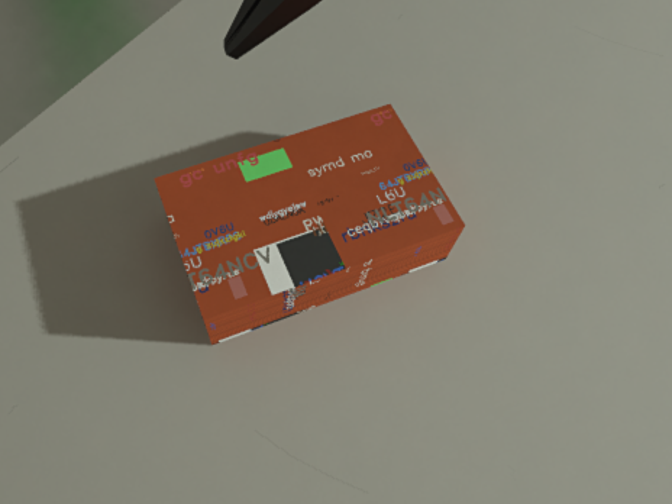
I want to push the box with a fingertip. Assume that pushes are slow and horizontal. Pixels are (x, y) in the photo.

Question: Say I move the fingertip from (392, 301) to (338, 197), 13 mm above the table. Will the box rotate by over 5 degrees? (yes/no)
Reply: yes
